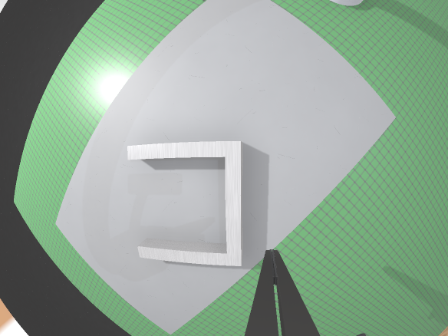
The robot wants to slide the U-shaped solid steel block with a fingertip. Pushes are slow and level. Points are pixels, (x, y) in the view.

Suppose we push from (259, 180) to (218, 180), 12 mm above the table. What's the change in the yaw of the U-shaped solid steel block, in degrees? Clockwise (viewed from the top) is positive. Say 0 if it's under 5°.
-10
